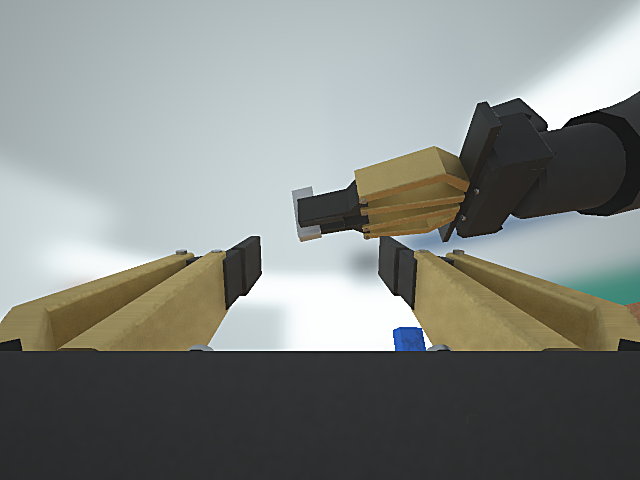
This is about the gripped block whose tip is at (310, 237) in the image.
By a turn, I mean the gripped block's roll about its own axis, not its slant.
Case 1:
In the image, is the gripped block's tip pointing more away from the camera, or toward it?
Toward
